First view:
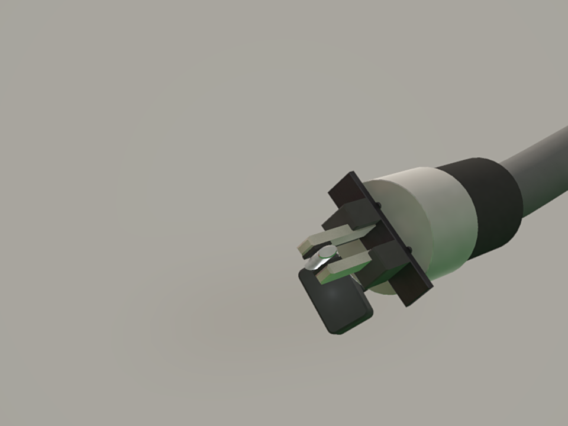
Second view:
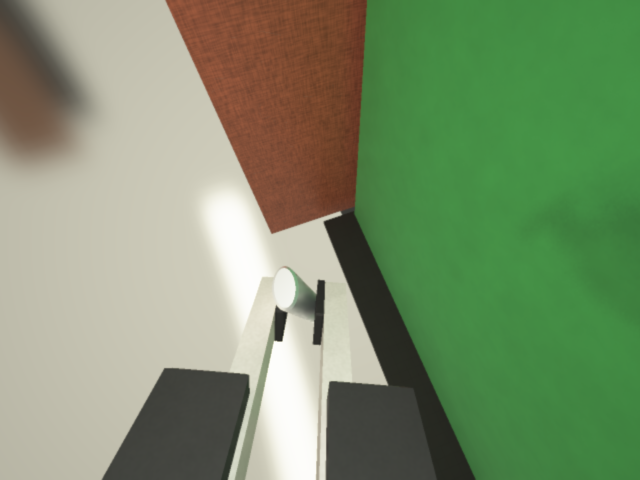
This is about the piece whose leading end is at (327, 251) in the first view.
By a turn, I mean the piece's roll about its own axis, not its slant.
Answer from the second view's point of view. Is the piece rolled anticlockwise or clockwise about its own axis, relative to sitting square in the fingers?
anticlockwise
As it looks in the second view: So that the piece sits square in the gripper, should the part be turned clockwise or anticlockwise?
clockwise
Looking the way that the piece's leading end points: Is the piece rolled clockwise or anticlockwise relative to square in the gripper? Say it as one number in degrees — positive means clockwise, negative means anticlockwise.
-10
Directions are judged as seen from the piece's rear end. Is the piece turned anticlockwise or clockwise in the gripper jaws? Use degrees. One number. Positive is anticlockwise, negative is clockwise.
10
